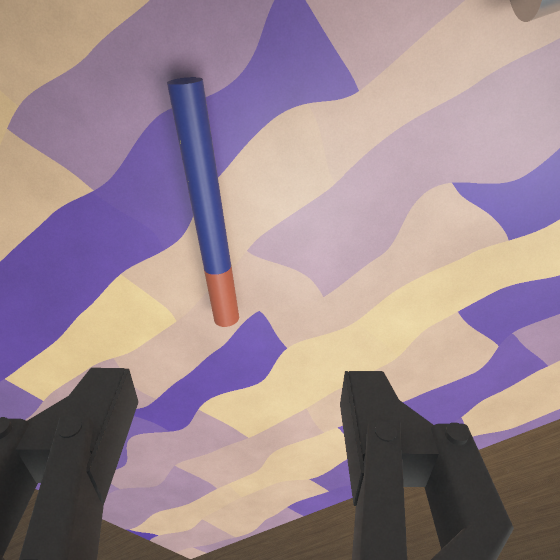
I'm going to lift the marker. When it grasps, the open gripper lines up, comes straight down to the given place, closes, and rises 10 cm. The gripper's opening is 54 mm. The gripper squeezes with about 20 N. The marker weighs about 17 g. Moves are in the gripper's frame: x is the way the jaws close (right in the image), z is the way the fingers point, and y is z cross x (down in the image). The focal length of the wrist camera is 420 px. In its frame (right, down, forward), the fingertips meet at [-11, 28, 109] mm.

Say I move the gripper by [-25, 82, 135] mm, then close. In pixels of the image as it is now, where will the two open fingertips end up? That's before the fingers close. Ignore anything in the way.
[179, 303] and [264, 304]

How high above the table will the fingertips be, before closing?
4 mm

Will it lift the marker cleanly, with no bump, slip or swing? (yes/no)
yes

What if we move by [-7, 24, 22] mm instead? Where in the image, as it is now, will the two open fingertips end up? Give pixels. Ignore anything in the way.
[145, 380] and [305, 382]

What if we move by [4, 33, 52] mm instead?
[196, 338] and [328, 340]

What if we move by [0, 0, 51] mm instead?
[174, 274] and [325, 276]

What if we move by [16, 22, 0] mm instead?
[204, 437] and [389, 439]

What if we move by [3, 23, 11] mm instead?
[166, 406] and [338, 408]

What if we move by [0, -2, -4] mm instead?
[128, 392] and [344, 395]

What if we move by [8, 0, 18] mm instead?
[179, 337] and [362, 340]
